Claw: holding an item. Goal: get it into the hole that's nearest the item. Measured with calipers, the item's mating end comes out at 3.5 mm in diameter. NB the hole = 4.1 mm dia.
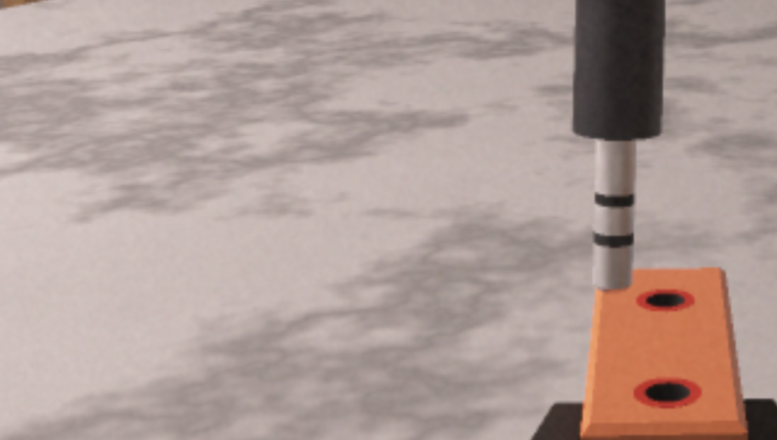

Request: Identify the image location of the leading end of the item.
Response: [612, 288]

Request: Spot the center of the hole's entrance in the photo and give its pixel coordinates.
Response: [667, 392]

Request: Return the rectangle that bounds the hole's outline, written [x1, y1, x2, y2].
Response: [644, 382, 690, 403]

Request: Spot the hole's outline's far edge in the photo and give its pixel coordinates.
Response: [667, 382]

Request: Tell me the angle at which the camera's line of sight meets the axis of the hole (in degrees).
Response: 65 degrees

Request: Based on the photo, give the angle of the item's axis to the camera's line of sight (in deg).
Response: 73 degrees

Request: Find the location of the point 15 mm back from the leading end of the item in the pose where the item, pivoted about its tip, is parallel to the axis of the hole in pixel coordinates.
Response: [608, 122]

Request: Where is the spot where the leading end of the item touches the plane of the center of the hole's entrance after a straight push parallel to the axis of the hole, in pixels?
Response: [614, 395]

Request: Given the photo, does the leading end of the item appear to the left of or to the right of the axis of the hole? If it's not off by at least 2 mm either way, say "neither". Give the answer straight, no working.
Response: Left

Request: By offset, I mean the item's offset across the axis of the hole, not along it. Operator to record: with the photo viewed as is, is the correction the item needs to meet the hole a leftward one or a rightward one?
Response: Rightward

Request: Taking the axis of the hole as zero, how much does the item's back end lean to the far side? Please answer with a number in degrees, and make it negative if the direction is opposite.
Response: 4

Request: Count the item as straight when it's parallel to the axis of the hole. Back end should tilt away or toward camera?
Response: toward

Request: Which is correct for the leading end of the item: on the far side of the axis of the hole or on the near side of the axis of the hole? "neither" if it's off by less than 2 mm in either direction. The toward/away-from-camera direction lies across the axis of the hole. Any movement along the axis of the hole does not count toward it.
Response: neither

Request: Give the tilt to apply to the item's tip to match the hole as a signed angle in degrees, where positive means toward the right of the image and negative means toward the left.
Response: +3°
